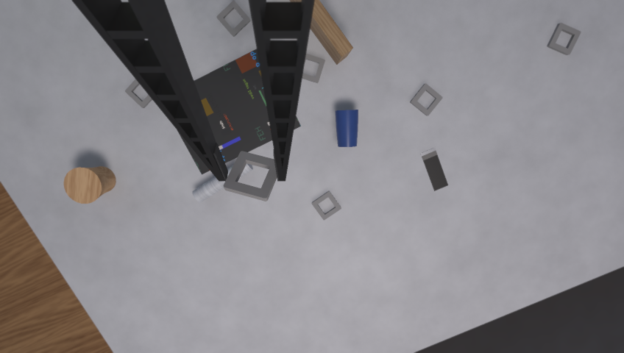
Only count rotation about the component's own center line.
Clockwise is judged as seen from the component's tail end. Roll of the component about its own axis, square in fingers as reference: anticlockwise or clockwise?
Clockwise

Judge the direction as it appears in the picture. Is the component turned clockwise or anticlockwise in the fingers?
Clockwise

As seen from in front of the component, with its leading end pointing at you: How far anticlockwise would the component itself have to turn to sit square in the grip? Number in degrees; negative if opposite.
-17
